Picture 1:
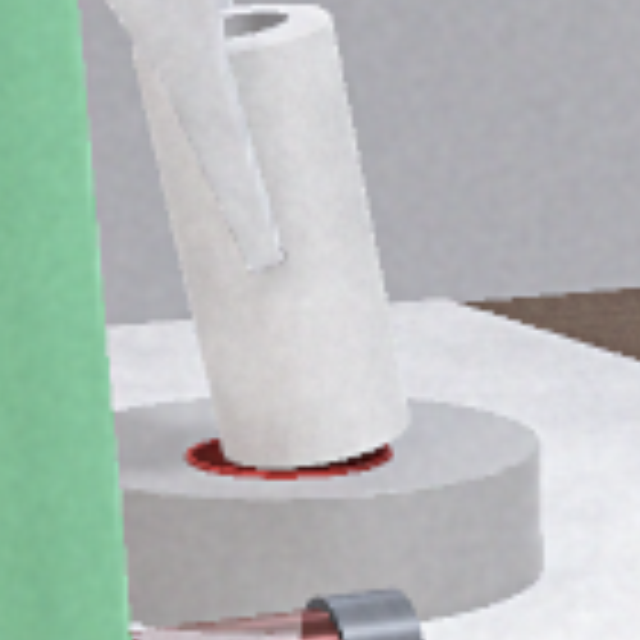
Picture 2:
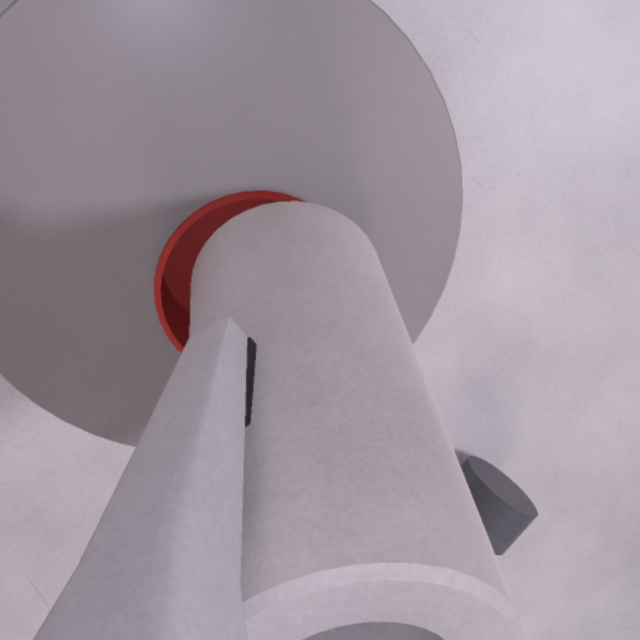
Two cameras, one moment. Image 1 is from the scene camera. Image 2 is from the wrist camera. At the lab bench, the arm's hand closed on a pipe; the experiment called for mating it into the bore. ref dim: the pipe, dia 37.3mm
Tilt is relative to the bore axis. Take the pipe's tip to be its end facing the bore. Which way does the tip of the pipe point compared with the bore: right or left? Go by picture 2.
Right

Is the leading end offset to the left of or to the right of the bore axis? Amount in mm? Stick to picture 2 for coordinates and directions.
6 mm right

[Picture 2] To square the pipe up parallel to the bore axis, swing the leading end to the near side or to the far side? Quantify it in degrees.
8 degrees to the far side

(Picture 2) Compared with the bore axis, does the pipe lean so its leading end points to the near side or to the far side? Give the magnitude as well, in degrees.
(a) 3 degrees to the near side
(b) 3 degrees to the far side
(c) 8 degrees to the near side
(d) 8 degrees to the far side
c
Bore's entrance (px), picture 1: [289, 451]
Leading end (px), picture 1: [316, 434]
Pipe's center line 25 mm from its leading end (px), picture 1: [290, 312]
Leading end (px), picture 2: [287, 288]
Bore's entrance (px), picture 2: [257, 291]
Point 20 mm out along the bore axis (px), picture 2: [271, 334]
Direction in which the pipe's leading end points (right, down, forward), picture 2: [-0.12, -0.56, 0.82]
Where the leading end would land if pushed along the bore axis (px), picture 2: [284, 281]
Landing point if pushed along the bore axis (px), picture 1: [317, 452]

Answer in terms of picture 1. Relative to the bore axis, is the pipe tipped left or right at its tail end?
Left

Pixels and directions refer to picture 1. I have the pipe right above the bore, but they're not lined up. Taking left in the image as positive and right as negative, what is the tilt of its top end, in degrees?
9°
